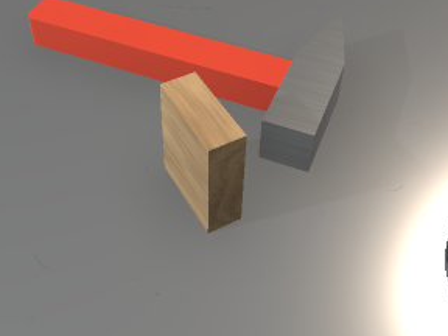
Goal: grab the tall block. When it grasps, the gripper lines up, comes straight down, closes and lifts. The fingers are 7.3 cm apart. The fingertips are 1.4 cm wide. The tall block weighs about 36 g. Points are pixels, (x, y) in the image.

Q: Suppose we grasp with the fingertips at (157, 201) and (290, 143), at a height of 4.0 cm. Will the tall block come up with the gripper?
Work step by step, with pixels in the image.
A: Way in: clear.
The fingers overlap it by 2.2 cm from their tips.
Width at the pads: 1.9 cm
Once gripped, the pads press on it head-on.
Weight: about 36 g
Center of mass: (201, 153), 2.2 cm horizontally from the middle of where it's gripped
The pads can hold that.
Answer: Yes.
